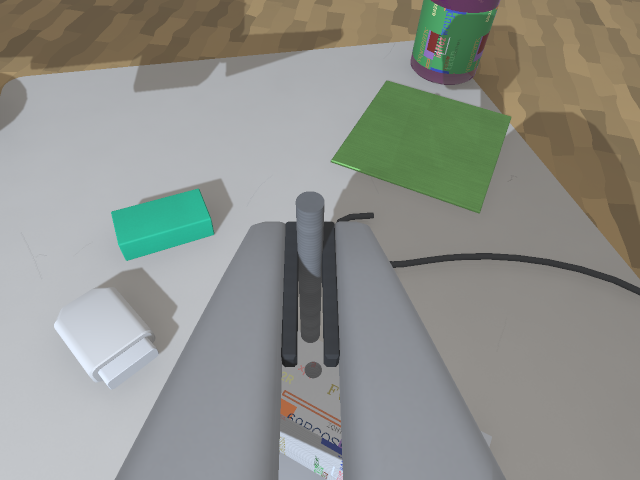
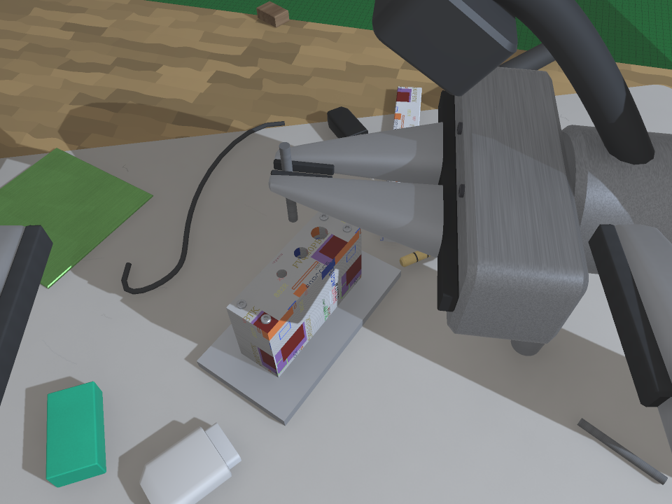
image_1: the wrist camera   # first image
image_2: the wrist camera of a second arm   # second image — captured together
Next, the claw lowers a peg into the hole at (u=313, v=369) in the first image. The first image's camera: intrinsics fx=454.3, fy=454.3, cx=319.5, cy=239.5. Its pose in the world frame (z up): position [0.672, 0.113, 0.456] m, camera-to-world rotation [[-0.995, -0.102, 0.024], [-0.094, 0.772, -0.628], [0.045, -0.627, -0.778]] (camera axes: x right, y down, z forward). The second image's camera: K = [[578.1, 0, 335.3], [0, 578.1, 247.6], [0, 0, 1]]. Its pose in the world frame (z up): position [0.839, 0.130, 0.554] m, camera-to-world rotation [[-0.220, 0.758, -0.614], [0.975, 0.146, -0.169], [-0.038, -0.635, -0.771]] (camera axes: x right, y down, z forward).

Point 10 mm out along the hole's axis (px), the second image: (279, 261)
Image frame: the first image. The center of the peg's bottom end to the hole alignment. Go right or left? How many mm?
1.4 mm right
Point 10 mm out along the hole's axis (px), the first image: (314, 356)
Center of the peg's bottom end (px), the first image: (310, 334)
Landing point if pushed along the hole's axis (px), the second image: (301, 278)
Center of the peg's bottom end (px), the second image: (293, 218)
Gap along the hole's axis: 44.8 mm
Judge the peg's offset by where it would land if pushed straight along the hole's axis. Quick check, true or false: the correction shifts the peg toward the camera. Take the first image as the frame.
False
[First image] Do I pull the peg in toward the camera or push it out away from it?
Push it out away from the camera, 10.8 mm.
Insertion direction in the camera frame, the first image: [-0.05, 0.63, 0.78]
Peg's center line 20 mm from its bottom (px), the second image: (289, 187)
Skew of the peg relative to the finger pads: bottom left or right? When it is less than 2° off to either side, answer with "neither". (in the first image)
neither
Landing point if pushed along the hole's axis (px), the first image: (306, 403)
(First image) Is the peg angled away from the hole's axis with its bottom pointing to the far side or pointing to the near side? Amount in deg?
1° to the far side
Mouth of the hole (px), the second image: (281, 273)
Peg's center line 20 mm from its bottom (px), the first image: (310, 286)
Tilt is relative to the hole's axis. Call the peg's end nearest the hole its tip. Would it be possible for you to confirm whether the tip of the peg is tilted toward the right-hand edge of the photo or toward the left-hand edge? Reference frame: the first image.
It is tilted toward the right-hand edge.
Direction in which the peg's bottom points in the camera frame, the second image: [0.02, 0.61, 0.79]
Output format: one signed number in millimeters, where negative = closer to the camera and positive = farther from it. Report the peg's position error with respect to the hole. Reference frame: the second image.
-5.2
